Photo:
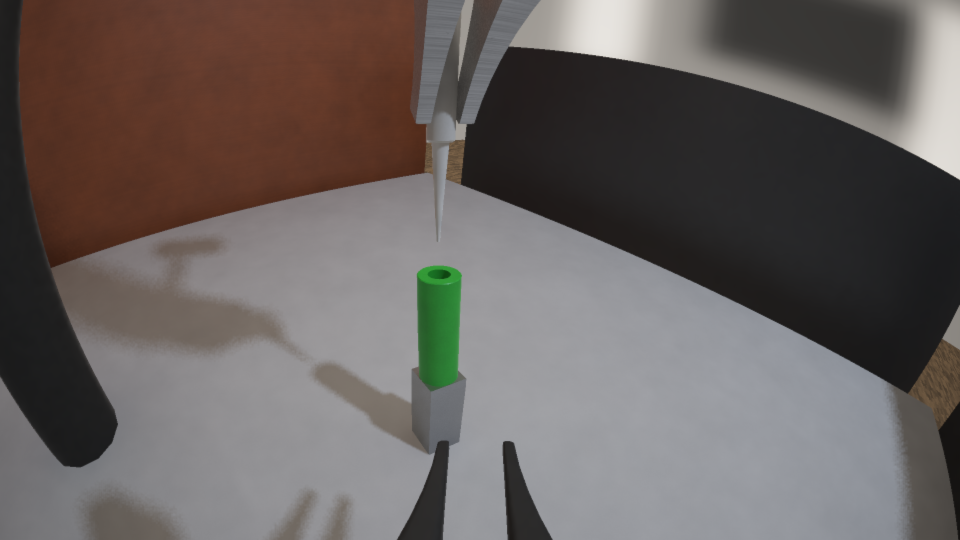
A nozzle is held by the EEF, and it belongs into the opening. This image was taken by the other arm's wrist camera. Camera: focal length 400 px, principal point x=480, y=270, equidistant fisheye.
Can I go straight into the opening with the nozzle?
Yes. It's lined up and straight, so guide it straight in.
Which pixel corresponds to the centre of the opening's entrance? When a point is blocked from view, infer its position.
x=439, y=274
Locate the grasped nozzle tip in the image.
x=438, y=241
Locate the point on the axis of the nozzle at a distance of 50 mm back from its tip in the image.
x=440, y=131
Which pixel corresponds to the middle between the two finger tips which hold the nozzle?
x=441, y=117
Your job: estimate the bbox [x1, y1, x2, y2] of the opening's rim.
[427, 269, 450, 279]
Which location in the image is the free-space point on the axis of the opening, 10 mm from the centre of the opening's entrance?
x=439, y=254
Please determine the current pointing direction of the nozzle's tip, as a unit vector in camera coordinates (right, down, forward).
[-0.05, 0.91, 0.41]
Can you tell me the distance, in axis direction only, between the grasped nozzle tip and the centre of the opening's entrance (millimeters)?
16.8 mm
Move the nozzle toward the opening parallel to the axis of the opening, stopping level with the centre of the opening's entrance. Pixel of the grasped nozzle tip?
x=437, y=274
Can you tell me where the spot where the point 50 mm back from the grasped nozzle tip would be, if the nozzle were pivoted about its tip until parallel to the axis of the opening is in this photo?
x=441, y=131
